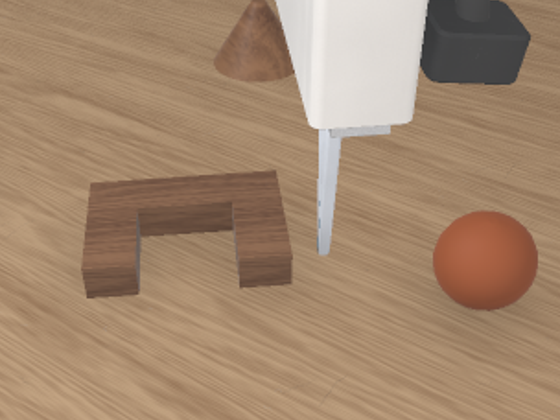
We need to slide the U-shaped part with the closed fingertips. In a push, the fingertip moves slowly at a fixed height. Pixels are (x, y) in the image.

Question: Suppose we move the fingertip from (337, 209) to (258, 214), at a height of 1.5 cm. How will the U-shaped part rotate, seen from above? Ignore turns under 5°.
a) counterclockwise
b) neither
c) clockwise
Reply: b
